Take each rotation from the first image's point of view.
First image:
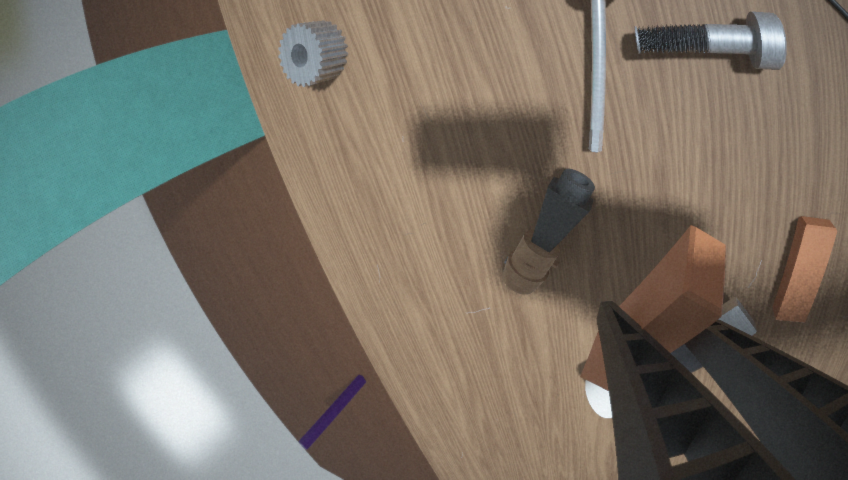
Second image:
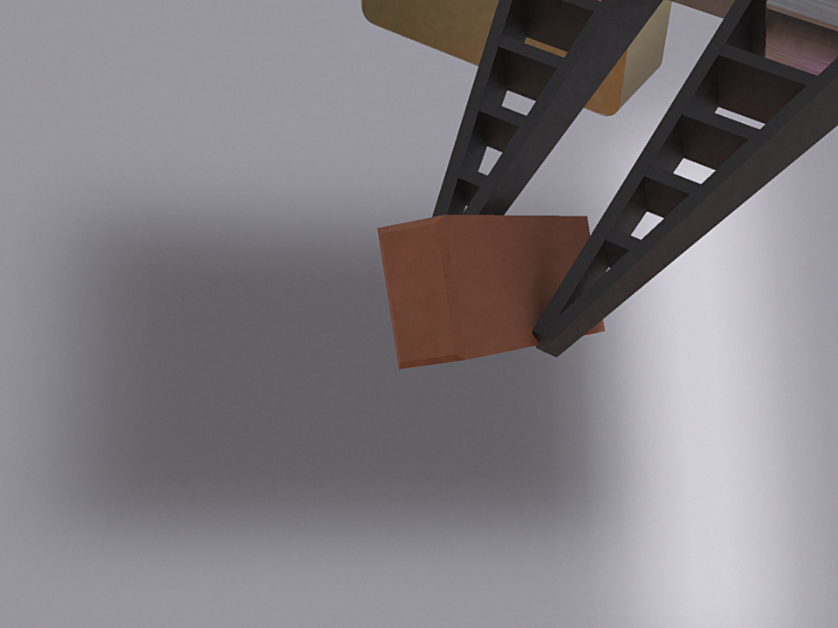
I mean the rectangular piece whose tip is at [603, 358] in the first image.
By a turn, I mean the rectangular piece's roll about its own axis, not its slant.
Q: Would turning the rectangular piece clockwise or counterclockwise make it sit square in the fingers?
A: counterclockwise
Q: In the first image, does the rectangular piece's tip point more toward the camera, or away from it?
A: away
